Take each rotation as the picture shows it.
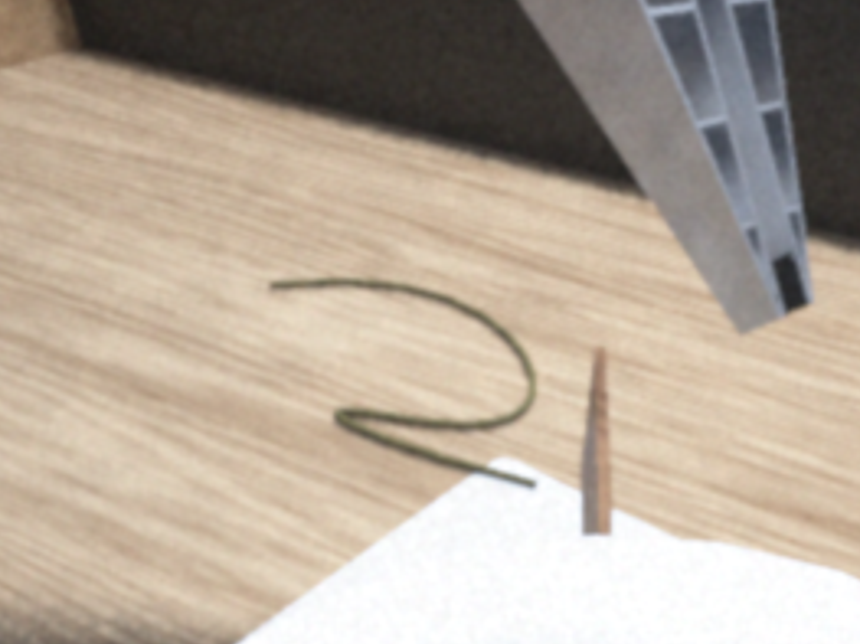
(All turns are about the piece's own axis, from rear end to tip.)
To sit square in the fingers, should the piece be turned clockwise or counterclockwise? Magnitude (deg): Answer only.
Counterclockwise, 7°
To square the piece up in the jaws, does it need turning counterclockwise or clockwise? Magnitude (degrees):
Counterclockwise, 7°
